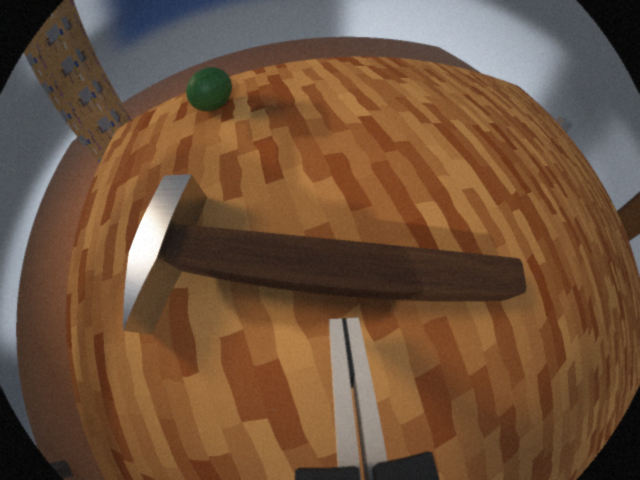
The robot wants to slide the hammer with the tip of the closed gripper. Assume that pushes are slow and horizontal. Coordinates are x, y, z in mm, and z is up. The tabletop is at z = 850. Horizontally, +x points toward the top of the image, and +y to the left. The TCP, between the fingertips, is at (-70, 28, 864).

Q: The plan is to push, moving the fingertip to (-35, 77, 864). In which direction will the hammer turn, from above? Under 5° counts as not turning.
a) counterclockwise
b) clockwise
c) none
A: a
